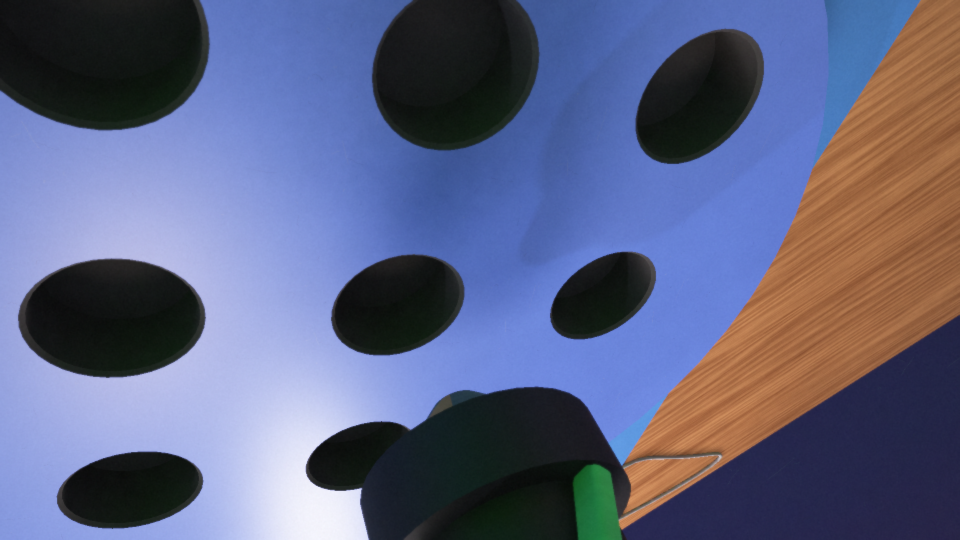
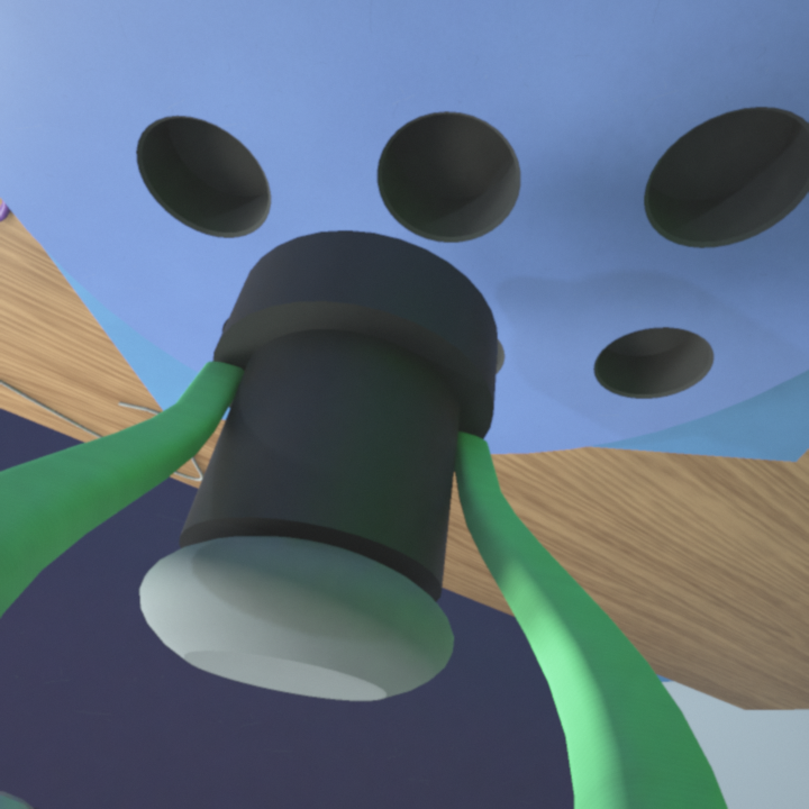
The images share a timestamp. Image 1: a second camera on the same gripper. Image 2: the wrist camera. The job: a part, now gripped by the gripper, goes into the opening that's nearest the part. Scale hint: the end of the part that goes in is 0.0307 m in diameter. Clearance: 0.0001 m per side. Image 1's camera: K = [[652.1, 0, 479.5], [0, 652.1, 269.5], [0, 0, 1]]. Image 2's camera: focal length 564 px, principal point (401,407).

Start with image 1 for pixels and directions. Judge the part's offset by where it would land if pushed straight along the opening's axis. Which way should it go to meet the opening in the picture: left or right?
Left
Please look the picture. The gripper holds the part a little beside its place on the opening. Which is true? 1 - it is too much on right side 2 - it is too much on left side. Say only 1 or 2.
1
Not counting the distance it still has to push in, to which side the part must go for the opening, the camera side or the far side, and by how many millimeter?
To the camera side, 16.6 mm.
